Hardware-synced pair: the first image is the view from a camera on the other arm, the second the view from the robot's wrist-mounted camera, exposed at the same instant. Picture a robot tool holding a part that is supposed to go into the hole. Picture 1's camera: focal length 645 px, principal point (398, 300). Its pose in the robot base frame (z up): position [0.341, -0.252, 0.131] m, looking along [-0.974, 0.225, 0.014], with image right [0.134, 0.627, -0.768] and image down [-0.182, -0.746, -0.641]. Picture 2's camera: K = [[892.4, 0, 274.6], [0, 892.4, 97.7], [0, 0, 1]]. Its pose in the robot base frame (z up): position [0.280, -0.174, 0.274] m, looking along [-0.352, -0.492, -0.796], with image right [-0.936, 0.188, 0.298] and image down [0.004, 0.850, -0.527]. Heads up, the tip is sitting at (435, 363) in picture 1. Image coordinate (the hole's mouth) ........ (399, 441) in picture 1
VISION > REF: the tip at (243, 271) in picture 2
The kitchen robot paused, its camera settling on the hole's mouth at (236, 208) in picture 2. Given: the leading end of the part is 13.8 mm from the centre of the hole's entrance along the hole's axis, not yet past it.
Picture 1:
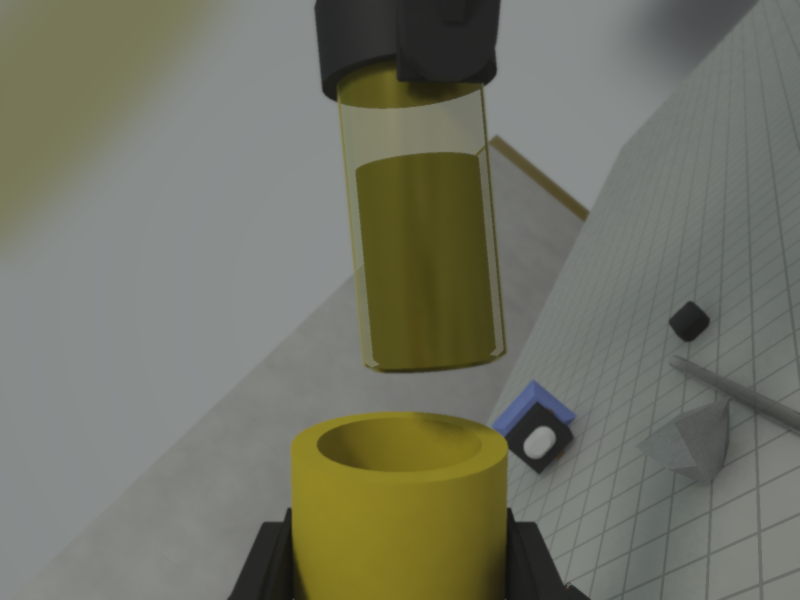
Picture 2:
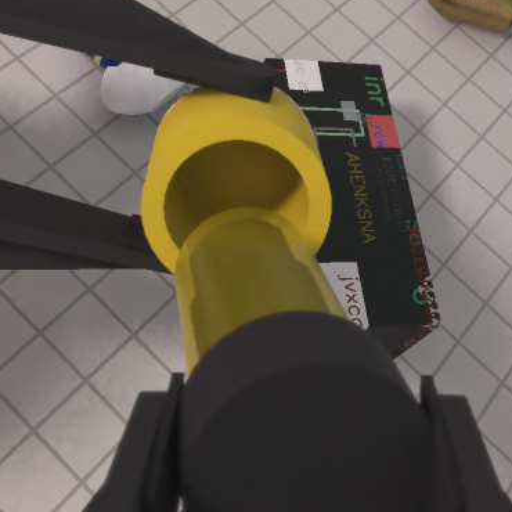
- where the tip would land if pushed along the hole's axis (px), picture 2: (242, 240)
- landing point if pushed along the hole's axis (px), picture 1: (434, 436)
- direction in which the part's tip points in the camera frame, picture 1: [0.09, 1.00, 0.02]
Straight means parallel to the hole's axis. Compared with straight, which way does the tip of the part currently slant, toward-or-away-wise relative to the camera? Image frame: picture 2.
Away from the camera
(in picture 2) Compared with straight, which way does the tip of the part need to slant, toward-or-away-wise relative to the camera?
Toward the camera
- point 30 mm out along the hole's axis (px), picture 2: (239, 278)
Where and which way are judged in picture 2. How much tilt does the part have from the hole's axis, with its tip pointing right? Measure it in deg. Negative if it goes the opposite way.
-6
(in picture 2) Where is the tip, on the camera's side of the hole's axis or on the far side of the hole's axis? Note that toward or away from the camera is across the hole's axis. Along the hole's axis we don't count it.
far side
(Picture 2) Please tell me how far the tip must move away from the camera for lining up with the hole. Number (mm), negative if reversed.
-7.0
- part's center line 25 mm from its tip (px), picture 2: (263, 331)
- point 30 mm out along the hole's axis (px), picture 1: (399, 274)
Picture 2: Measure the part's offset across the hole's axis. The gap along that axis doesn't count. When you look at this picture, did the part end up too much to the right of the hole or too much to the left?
right
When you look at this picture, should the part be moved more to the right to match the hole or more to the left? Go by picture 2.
left
